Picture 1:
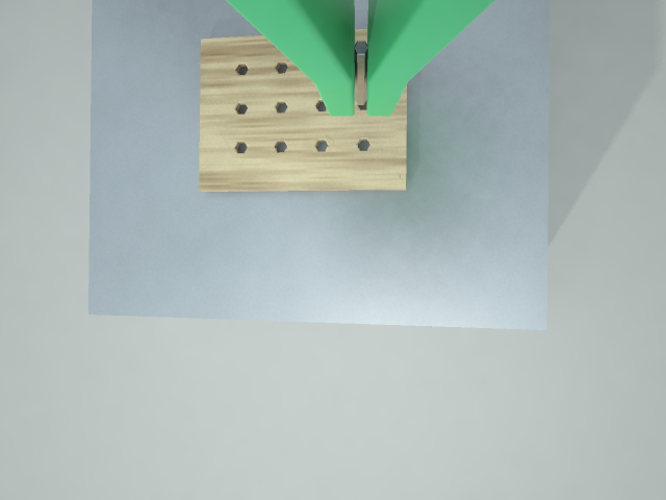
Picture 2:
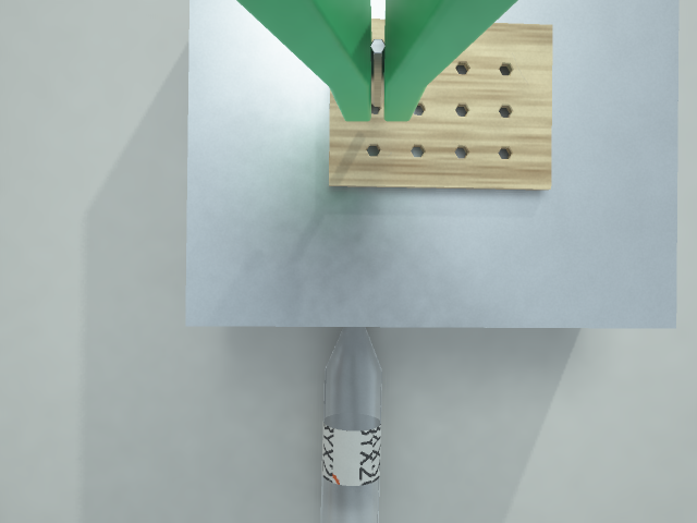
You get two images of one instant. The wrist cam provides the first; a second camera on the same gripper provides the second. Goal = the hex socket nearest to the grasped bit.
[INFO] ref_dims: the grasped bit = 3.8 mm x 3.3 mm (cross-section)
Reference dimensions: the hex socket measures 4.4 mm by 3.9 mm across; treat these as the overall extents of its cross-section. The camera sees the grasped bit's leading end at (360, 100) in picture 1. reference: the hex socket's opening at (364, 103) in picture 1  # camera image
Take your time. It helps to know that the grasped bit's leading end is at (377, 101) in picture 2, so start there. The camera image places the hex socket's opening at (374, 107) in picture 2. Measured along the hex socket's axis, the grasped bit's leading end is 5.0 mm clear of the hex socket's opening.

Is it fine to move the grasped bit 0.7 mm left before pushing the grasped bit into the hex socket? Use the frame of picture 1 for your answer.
No. That move goes the wrong way. Swing the grasped bit's top 6° left, pivoting on its tip. Shift the grasped bit 0.7 mm right. Then guide it straight in.
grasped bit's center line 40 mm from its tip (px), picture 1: (361, 48)
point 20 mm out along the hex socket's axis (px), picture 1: (357, 83)
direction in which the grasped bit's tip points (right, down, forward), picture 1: [0.05, 0.00, 1.00]
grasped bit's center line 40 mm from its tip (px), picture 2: (377, 46)
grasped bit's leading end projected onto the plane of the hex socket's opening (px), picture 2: (375, 106)
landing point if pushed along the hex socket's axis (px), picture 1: (362, 104)
